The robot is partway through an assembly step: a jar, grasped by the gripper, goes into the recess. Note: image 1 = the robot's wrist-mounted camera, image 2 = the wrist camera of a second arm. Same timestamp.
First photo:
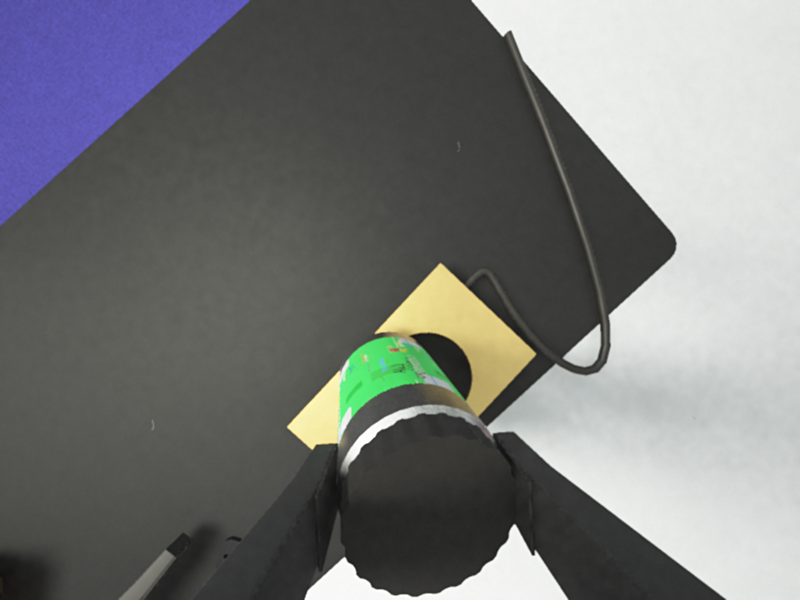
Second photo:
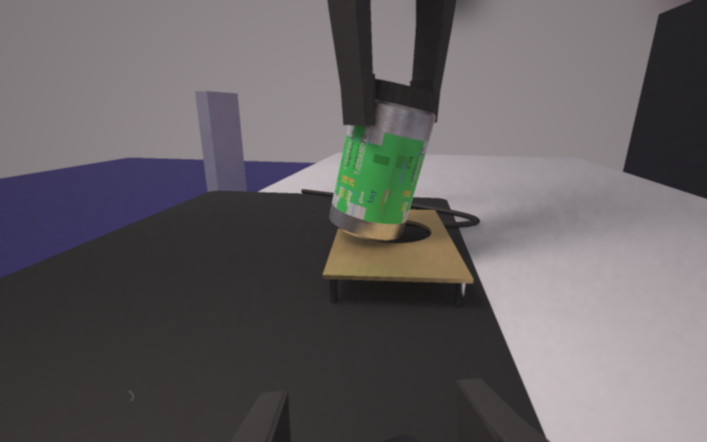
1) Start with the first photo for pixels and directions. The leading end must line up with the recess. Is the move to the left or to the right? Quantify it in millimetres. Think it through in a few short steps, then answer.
Leading end at (385, 375), recess at (426, 378)
Gap along the axis ≈ 7.4 mm
Pushed straight in, it lands at (386, 371)
Its miss has a component of 38.5 px to the left
Scale that way ≈ 1.51 px/mm
Offset = 38.5 / 1.51 = 25.5 mm
=> right, 25.5 mm
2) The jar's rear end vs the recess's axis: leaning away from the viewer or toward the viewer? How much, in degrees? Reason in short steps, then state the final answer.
If it were straight, the jar would be seen about 15° from end-on
It's seen about 25° from end-on
Its rear end leans 25 - 15 = 10° away from the viewer, so its leading end points toward the viewer
=> away, 10°
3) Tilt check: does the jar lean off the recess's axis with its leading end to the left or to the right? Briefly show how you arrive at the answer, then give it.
Leading end at (385, 375)
50 mm back along its center line: (400, 418)
If it were straight, that would be at (383, 404)
The difference has a component of 14.3 px to the right
At about 2.13 px/mm, that's 14.3 / 2.13 = 6.7 mm
Its rear end leans asin(6.7 / 50) = 8° that way, so its leading end points to the left
=> left
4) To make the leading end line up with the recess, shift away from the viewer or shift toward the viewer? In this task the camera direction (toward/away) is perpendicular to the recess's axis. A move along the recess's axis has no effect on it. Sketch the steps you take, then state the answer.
The first photo: leading end at (385, 375), recess at (426, 378)
The second photo: leading end at (365, 226), recess at (393, 229)
Let g be the gap along the axis, d the offset away from the first photo's camera, and s the offset to the right in the first photo
s ≈ -25.5 mm
In the first photo it looks -11.3 mm out along the axis: 0.29 g + 0.93 d + 0.2 s = -11.3
In the second photo it looks 1.9 mm out along the axis: 0.95 g - 0.18 d + 0.27 s = 1.9
Solving: g = 7.5 mm, d = -9.0 mm
=> away
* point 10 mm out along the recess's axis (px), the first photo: (428, 382)
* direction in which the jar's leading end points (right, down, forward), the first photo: [-0.19, -0.17, 0.97]
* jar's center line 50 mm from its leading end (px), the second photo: (381, 163)
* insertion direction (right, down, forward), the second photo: [0.00, 0.95, 0.30]
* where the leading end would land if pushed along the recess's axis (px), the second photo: (365, 235)
